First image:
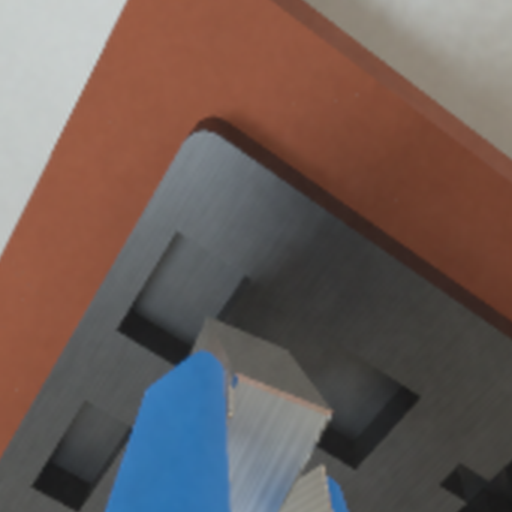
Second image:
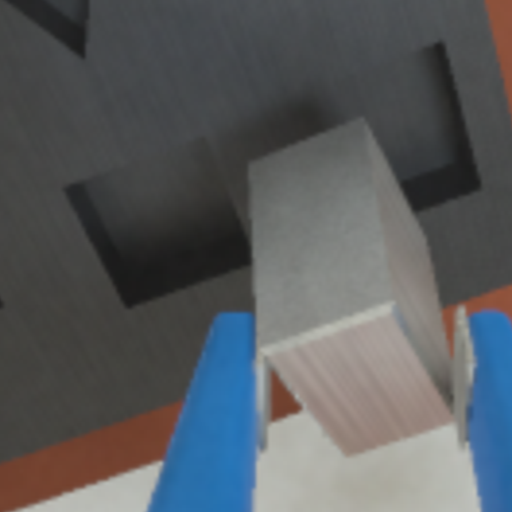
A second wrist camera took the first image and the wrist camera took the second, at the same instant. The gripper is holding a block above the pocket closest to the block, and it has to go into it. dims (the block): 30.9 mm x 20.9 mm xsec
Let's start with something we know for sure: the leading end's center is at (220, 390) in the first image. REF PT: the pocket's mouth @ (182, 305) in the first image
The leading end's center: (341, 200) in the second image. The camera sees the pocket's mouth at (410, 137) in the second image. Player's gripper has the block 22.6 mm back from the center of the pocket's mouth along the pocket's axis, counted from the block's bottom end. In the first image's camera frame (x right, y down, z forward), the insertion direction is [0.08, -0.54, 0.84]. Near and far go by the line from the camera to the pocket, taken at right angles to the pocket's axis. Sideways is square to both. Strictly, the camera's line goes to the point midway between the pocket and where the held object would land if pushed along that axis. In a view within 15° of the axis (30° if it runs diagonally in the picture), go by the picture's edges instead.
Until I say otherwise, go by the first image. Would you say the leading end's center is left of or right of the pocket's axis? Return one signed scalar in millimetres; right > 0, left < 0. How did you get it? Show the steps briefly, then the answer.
Leading end at (220, 390), pocket at (182, 305)
Gap along the axis ≈ 22.6 mm
Pushed straight in, it lands at (228, 350)
Its miss has a component of 57.4 px right
Scale that way ≈ 3.87 px/mm
Offset = 57.4 / 3.87 = 14.8 mm
Final answer: 14.8
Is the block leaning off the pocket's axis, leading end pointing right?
no
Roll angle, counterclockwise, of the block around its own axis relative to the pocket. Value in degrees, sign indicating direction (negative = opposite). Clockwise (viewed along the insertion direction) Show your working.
Across its leading end, its midline runs from (195, 442) to (245, 336)
Matched to the pocket, that would run from (188, 439) to (252, 339)
So it's rolled about 7° counterclockwise
Final answer: 7
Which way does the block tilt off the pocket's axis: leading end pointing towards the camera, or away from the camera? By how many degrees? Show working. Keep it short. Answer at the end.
Leading end at (220, 390)
30 mm back along its center line: (240, 439)
If it were straight, that would be at (205, 458)
The difference has a component of 25.2 px towards the camera
At about 4.07 px/mm, that's 25.2 / 4.07 = 6.2 mm
Its back end leans asin(6.2 / 30) = 12° that way, so its leading end points away from the camera
Final answer: 12° away
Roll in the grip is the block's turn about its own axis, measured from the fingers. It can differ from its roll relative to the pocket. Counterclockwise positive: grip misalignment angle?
+24°
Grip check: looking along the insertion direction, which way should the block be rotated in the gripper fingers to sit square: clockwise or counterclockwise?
Clockwise
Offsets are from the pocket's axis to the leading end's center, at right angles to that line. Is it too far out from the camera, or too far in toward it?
Too far out from the camera, 8.1 mm.
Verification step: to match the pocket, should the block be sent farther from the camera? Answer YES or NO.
NO
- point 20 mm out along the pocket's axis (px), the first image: (169, 338)
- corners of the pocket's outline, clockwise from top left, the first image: (176, 230), (252, 279), (186, 373), (115, 330)
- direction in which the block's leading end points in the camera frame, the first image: [-0.16, -0.40, 0.90]
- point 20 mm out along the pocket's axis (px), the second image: (432, 179)
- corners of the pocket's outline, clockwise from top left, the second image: (332, 80), (443, 40), (482, 189), (380, 225)
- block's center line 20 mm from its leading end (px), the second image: (352, 282)
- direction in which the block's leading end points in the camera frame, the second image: [-0.10, -0.77, 0.63]
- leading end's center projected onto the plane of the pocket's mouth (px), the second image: (325, 149)
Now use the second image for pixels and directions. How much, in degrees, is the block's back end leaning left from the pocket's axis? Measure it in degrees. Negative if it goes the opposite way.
8
